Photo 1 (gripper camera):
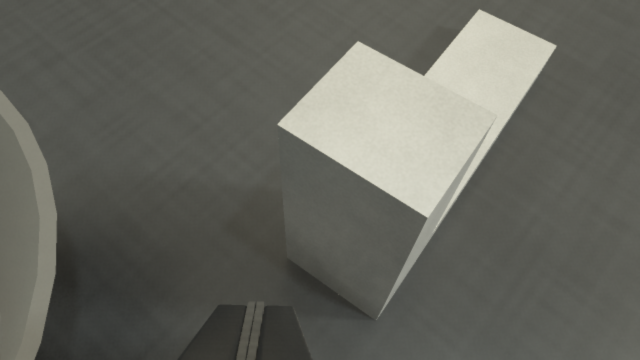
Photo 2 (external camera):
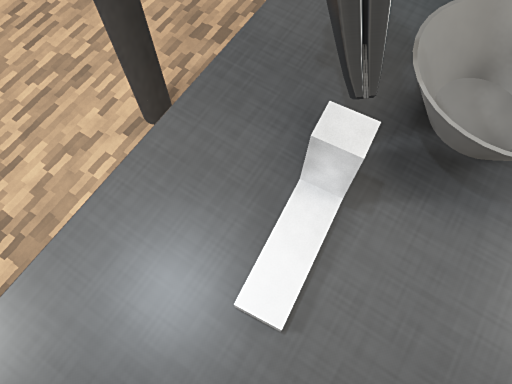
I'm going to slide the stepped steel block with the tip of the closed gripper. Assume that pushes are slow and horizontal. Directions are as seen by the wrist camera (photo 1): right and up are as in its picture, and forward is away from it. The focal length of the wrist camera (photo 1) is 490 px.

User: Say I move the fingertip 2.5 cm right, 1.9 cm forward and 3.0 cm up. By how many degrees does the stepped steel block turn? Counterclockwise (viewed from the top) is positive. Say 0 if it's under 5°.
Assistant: 0
